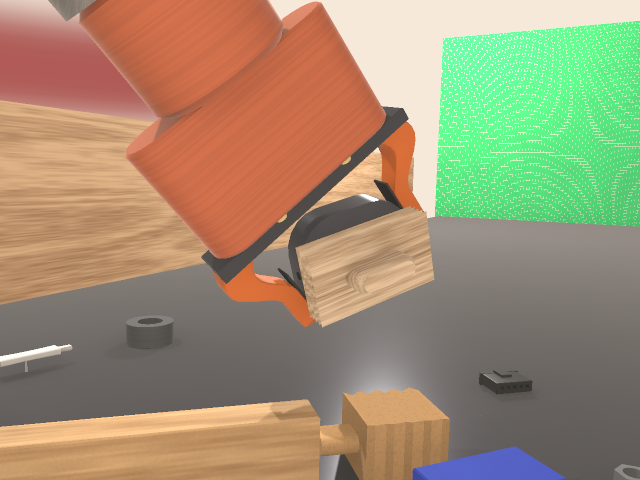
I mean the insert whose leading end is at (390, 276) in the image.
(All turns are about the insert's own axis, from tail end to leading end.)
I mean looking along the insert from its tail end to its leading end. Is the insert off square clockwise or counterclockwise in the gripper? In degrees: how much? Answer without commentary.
Counterclockwise, 25°
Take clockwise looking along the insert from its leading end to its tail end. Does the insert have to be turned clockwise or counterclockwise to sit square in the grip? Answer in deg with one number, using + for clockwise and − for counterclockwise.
-25
